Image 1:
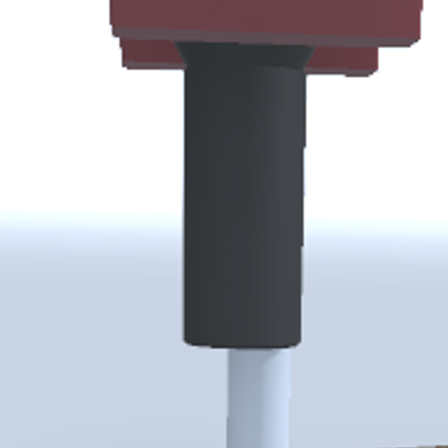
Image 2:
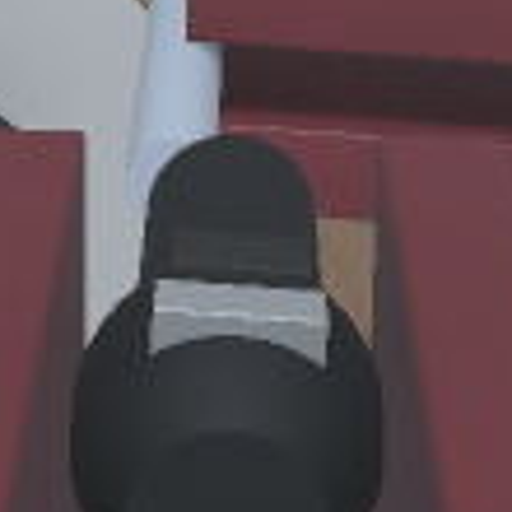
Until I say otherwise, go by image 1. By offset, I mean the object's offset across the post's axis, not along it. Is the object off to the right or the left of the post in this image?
The left

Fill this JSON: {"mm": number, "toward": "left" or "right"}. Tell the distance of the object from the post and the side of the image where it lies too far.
{"mm": 1.6, "toward": "left"}

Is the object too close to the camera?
Yes.
